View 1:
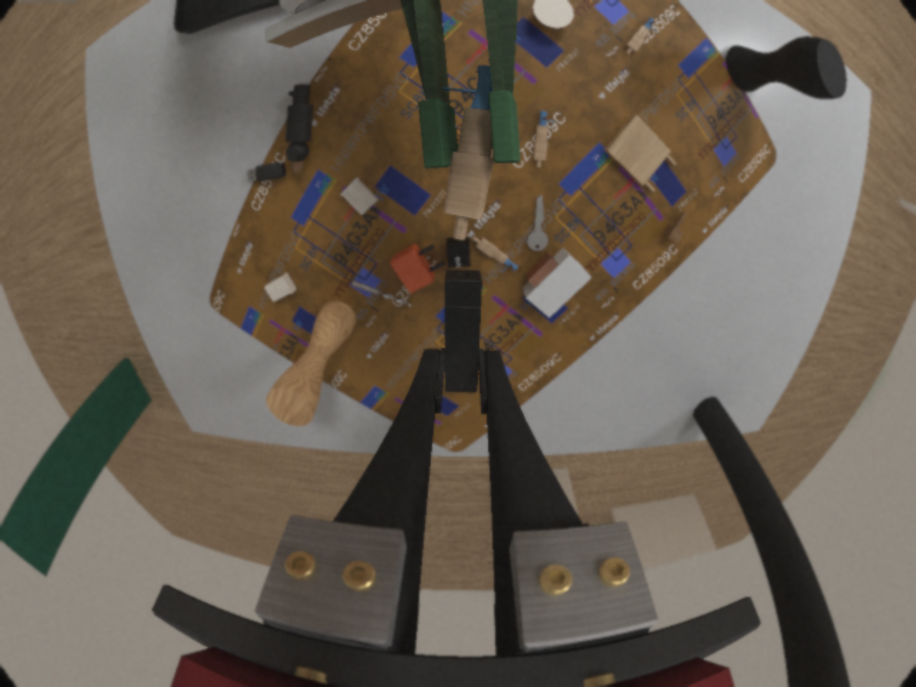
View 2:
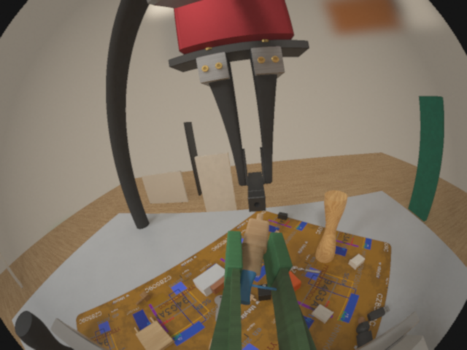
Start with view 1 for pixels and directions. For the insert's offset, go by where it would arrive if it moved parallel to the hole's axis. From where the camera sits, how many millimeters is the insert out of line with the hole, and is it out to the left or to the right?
1.4 mm, to the left
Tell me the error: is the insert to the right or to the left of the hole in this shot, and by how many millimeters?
To the left, 1.4 millimeters
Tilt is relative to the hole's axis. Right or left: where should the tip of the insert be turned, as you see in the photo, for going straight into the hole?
right
